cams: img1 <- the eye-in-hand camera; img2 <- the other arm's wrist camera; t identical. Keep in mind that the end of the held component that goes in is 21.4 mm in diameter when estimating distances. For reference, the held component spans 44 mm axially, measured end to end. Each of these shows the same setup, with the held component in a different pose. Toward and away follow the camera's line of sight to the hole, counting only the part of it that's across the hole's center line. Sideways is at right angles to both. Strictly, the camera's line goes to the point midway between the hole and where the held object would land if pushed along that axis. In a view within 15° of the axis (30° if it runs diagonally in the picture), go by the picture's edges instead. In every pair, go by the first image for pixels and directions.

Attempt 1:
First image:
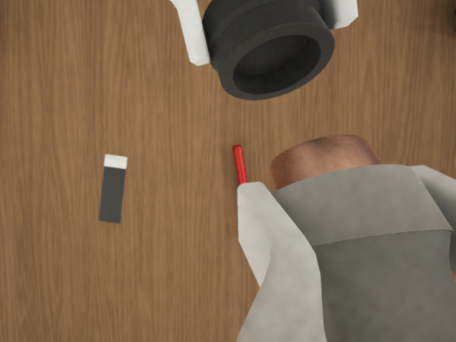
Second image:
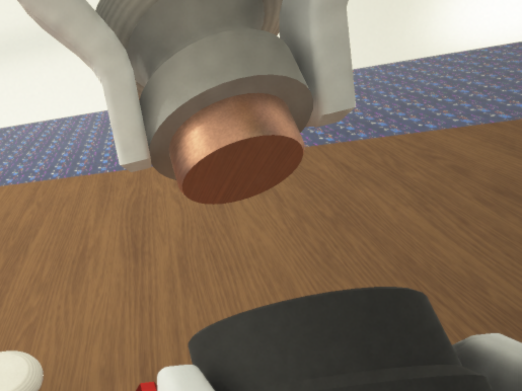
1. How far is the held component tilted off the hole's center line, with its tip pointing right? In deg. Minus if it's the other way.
0
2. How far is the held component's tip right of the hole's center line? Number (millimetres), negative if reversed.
0
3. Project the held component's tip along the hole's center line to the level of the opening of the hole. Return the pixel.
(275, 68)

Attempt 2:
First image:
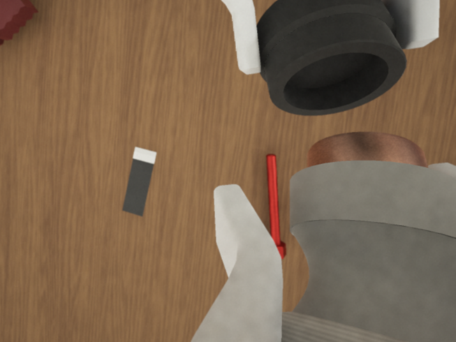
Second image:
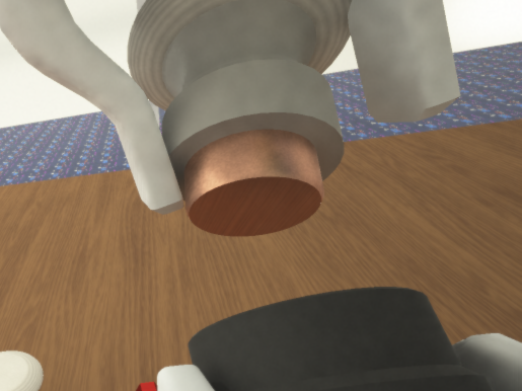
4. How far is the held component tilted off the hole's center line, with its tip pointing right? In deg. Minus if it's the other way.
10
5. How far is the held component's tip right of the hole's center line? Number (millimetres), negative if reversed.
0
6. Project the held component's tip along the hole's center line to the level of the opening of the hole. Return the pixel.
(333, 84)
